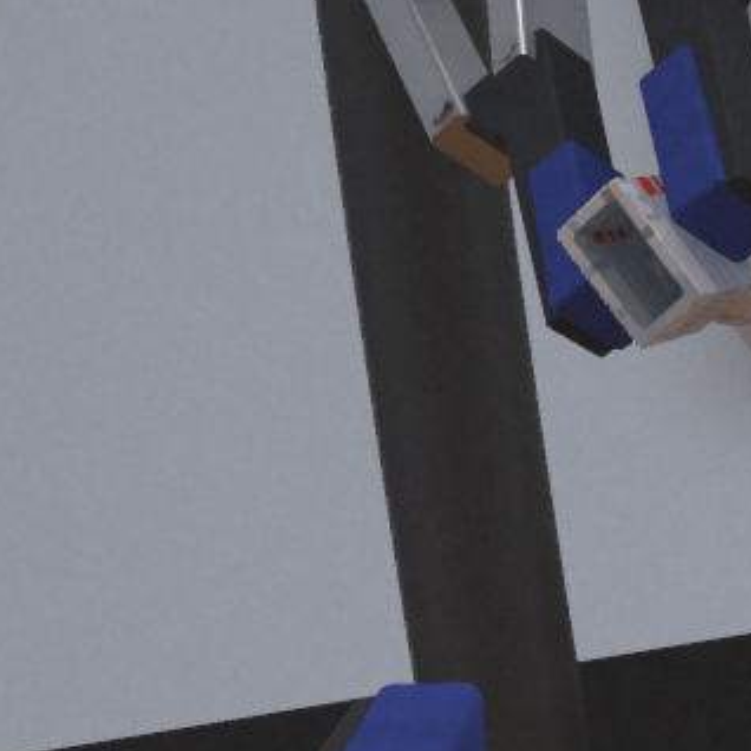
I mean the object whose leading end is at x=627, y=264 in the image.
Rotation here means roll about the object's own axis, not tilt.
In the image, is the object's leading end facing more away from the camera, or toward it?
toward

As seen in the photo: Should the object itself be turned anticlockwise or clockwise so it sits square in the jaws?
clockwise

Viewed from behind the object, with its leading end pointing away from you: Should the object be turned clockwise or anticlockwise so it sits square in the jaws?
anticlockwise

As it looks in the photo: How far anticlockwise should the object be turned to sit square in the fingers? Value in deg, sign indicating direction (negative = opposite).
-5

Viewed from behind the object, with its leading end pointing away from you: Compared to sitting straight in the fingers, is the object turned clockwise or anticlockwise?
clockwise
